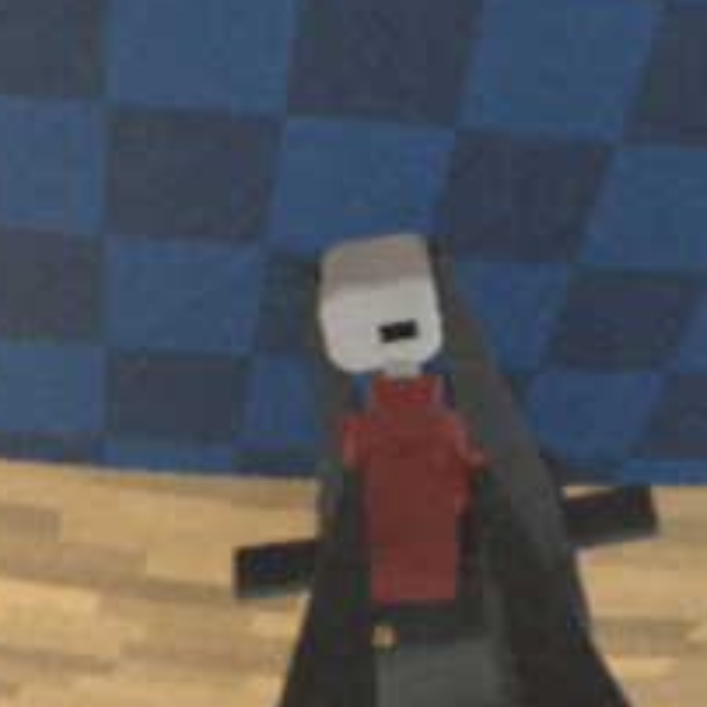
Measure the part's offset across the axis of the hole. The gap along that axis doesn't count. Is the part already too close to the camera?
No
